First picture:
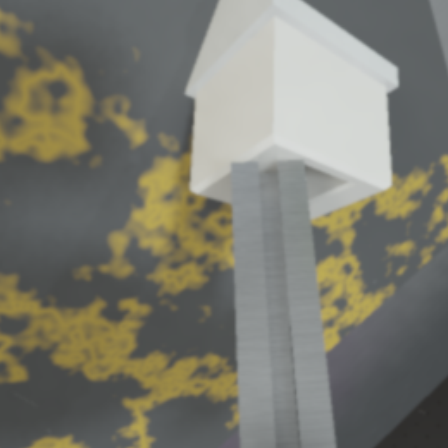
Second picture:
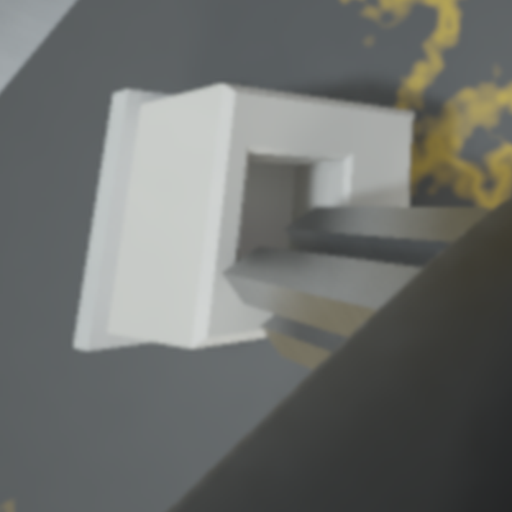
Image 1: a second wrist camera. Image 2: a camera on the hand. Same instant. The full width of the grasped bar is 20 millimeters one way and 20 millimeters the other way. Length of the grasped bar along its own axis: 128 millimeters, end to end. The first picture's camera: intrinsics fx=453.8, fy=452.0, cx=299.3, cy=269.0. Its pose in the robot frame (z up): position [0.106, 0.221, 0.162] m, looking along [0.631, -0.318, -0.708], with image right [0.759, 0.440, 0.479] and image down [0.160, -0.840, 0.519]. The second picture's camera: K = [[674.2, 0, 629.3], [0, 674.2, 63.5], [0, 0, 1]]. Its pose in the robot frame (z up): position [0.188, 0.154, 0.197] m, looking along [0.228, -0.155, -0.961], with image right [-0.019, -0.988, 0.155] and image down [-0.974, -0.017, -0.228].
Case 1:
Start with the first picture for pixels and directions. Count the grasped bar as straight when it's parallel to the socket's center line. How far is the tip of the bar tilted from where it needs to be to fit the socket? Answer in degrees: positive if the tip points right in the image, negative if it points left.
-4.5°
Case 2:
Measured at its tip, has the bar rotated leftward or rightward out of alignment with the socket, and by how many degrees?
Leftward, 4.5°
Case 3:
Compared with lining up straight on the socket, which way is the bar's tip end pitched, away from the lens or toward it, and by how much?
Away from the lens, 8.9°
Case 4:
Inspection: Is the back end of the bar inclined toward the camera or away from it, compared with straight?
The back end is inclined 8.9° toward the camera.
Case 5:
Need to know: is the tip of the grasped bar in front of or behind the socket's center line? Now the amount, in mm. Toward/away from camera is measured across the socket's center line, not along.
8.6 mm in front
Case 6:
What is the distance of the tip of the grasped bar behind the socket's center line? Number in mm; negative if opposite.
-8.6
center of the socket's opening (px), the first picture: (303, 186)
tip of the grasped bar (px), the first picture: (268, 181)
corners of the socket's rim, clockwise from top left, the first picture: (257, 188), (300, 164), (350, 184), (306, 204)
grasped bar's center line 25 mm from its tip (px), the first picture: (273, 258)
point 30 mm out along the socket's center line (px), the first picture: (304, 279)
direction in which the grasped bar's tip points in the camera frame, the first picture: [-0.09, -0.92, 0.39]
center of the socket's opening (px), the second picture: (298, 206)
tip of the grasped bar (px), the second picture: (299, 278)
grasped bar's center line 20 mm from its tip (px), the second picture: (344, 287)
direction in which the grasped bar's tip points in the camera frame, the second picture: [-0.72, 0.14, 0.68]
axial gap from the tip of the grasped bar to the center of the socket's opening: 2.6 mm
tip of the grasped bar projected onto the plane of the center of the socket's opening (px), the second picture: (292, 277)
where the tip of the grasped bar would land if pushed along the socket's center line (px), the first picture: (268, 173)
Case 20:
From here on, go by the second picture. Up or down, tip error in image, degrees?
Up 2.3°
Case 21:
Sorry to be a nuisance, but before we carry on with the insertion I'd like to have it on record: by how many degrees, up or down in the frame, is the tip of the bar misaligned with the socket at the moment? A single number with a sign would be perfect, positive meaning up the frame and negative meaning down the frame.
+2.3°
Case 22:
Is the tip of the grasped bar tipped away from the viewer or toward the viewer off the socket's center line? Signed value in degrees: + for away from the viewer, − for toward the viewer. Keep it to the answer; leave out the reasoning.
+9.7
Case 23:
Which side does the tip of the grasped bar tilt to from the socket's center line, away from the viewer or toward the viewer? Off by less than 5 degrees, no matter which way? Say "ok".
away
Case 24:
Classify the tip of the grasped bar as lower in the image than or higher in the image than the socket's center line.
lower
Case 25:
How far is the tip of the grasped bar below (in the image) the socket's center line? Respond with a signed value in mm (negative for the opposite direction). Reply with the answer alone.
+13.8
